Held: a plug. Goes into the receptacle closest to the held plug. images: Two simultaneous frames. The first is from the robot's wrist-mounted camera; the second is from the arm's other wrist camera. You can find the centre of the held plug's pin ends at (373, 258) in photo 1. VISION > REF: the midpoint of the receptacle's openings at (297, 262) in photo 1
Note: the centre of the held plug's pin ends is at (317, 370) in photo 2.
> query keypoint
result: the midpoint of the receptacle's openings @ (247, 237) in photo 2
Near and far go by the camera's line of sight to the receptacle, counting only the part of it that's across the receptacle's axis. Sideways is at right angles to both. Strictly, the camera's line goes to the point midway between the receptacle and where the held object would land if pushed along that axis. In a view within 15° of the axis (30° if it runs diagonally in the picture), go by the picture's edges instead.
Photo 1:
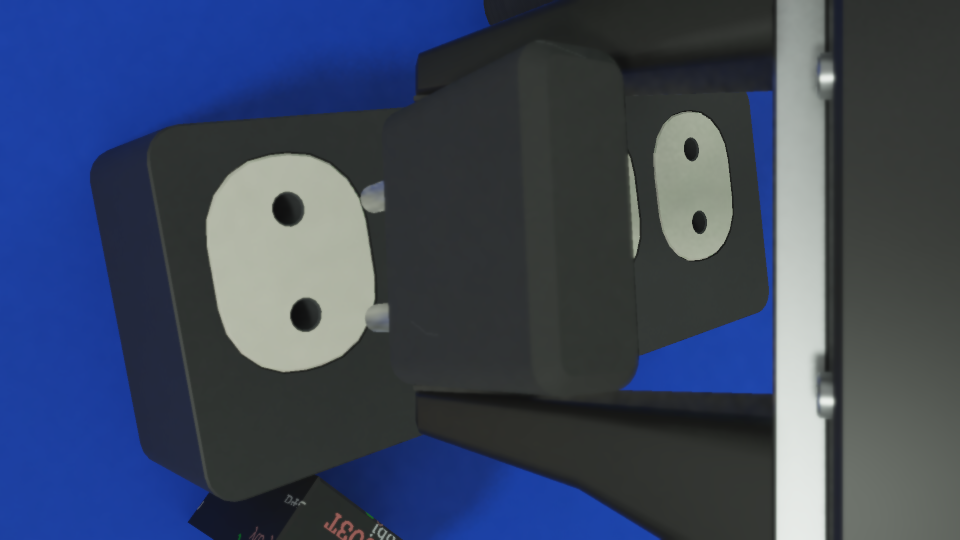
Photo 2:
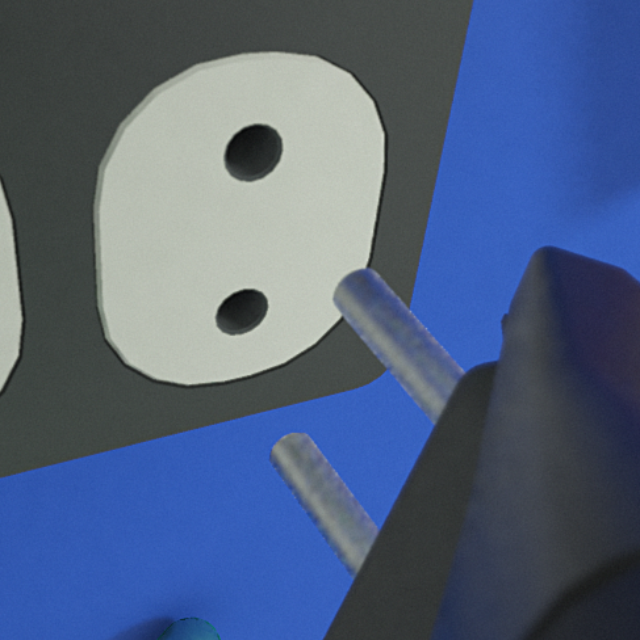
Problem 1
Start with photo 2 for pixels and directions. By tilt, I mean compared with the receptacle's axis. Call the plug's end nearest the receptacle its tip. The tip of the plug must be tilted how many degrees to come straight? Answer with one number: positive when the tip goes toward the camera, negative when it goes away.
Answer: -7°
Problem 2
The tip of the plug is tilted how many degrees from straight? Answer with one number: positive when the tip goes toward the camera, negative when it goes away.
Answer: +7°
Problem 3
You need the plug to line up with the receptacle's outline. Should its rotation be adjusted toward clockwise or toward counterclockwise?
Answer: It should be adjusted toward counterclockwise.
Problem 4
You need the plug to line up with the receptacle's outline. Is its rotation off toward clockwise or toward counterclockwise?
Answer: It's off toward clockwise.
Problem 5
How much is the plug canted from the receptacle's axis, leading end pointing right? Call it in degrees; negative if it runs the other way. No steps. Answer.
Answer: -1
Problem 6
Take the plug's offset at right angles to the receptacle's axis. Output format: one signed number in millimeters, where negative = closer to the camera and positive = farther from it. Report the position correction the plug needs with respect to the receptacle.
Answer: 1.6
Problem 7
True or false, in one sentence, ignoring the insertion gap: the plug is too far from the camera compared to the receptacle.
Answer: False, it is not too far from the camera.
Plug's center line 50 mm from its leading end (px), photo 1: (566, 219)
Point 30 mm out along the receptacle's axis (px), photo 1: (387, 261)
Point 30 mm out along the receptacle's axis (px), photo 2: (393, 425)
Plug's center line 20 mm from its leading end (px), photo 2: (448, 536)
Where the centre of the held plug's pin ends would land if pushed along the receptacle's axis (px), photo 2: (221, 241)
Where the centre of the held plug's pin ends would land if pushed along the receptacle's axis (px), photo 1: (311, 259)
